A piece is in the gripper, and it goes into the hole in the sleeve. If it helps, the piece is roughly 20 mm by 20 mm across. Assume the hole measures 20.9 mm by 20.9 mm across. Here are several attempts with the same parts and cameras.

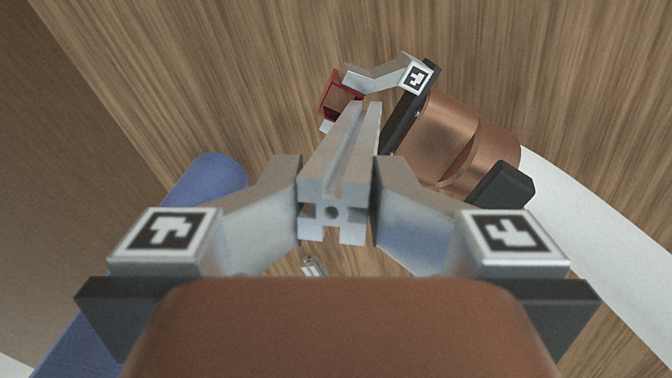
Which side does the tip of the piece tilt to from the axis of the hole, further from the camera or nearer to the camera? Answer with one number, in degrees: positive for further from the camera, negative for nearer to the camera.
7.1
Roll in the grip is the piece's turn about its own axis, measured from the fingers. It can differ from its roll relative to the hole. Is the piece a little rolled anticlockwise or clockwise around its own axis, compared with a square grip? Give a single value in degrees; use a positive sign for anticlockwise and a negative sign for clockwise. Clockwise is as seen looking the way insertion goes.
-0.7
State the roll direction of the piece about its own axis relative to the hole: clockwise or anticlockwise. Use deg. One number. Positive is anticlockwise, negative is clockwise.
25.1
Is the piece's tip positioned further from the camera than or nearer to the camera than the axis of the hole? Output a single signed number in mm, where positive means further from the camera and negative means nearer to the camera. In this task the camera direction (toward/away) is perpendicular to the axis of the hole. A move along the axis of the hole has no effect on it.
6.2
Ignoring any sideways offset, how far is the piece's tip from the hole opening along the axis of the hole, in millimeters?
4.0 mm

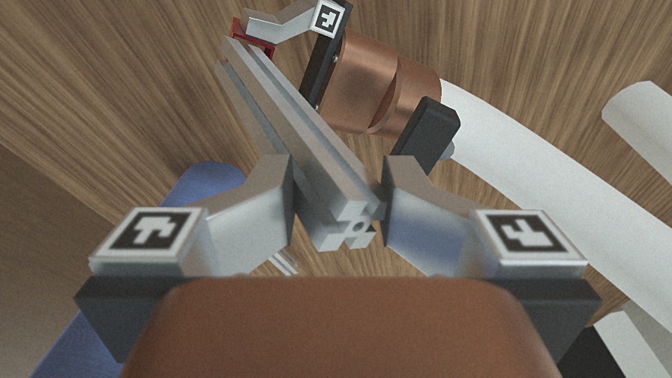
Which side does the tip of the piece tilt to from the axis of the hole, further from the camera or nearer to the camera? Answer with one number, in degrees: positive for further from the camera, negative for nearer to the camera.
-3.9
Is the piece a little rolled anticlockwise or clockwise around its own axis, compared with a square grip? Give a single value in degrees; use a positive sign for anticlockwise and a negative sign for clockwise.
-28.9
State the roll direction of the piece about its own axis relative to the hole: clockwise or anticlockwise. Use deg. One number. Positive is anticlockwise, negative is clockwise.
-3.8
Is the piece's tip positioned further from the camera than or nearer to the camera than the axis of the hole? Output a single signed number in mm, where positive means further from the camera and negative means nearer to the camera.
-2.0
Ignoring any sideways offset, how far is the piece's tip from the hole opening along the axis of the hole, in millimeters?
5.4 mm

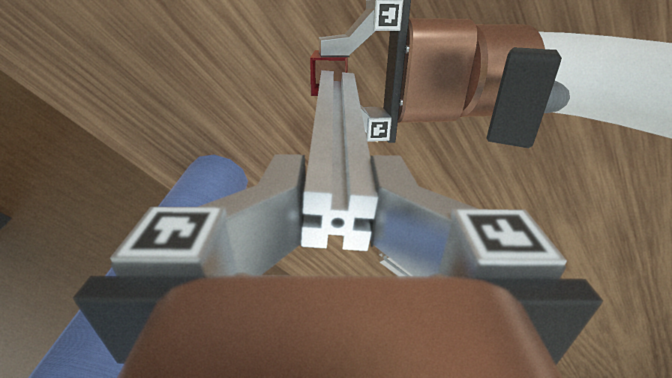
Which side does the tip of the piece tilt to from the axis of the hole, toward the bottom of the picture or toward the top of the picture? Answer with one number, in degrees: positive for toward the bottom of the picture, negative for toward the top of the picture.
-4.3
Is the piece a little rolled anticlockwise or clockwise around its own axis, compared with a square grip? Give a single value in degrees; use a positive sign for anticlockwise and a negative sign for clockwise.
-4.7
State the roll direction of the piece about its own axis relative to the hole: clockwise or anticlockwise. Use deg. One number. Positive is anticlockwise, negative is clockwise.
-4.7
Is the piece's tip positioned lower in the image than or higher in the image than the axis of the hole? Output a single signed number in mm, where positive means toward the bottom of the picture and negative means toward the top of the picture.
4.3
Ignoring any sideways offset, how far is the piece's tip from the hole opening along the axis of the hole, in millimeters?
Hard to tell from nearly end-on: roughly 0 to 19 mm. A look from the side would help.
